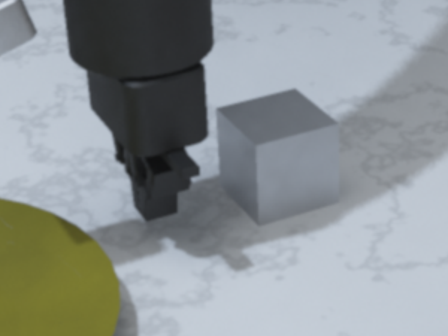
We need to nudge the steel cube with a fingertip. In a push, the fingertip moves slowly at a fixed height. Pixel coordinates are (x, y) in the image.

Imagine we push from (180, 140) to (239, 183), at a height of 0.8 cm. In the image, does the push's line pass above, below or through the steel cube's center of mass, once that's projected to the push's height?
Below it

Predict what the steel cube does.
It slides, and turns counterclockwise by about 50° (seen from above).
